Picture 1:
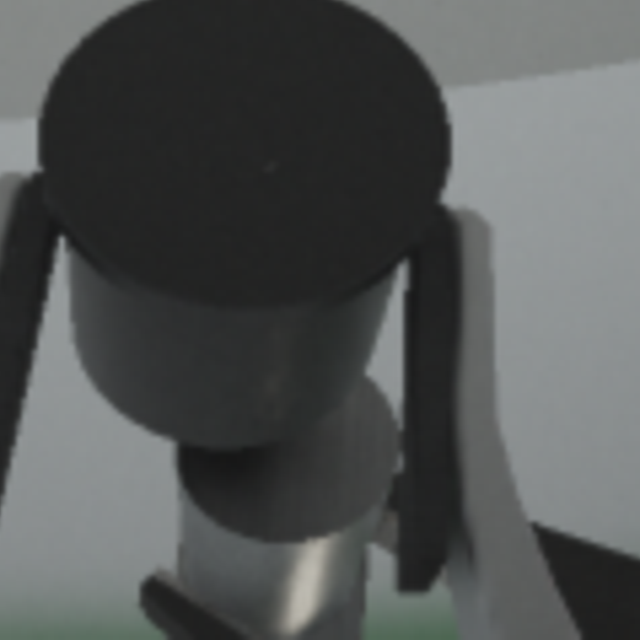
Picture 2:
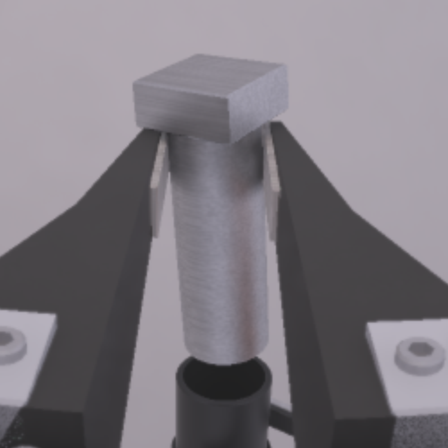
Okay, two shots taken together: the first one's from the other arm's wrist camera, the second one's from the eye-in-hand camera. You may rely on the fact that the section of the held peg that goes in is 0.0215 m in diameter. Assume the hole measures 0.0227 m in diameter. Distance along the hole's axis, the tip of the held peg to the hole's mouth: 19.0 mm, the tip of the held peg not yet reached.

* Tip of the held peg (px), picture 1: (287, 444)
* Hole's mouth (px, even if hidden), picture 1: (225, 317)
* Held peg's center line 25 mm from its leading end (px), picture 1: (279, 507)
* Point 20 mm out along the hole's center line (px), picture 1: (215, 399)
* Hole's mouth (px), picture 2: (224, 375)
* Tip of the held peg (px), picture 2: (226, 339)
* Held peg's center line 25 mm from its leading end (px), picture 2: (221, 256)
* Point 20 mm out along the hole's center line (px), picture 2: (226, 317)
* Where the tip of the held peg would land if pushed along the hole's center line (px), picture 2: (224, 394)
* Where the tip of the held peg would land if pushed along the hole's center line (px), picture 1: (305, 370)
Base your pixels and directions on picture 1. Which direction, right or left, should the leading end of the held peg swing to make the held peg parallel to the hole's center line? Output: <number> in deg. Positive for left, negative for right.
-2
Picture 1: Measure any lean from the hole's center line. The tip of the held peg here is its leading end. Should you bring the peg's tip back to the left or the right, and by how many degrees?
The right, 2°
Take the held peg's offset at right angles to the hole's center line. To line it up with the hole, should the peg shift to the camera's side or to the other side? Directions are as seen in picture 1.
the other side
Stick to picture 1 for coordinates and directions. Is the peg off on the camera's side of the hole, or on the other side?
the camera's side
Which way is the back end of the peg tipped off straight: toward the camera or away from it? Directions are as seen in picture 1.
The back end is tipped away from the camera.
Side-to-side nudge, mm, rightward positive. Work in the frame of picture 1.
-7.6 mm
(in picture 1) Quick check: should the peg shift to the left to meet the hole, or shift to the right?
It should shift to the left.
